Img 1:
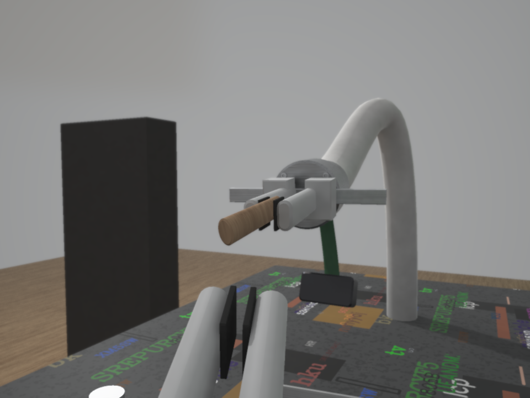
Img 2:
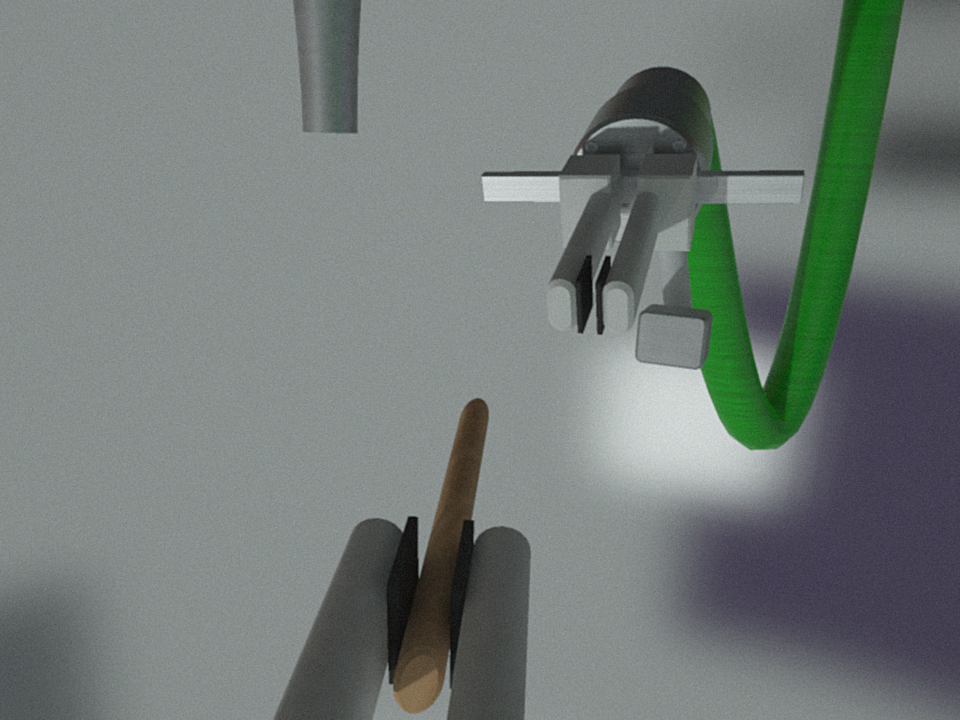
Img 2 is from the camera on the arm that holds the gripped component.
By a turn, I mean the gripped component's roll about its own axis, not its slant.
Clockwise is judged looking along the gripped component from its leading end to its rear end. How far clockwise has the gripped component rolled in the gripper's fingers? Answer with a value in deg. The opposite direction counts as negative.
-13

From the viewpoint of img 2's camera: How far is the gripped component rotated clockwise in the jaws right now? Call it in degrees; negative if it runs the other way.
+13
